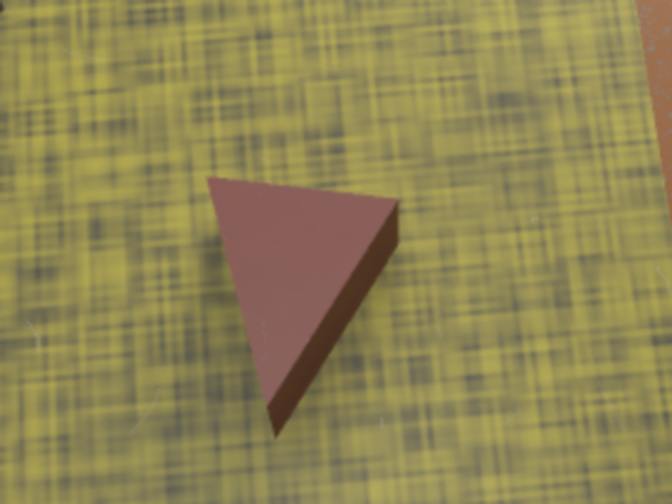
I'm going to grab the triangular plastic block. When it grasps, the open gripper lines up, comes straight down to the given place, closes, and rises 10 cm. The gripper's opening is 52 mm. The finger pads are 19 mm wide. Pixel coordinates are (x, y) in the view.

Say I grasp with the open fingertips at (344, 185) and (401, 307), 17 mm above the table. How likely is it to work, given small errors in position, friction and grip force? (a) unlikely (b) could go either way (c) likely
b
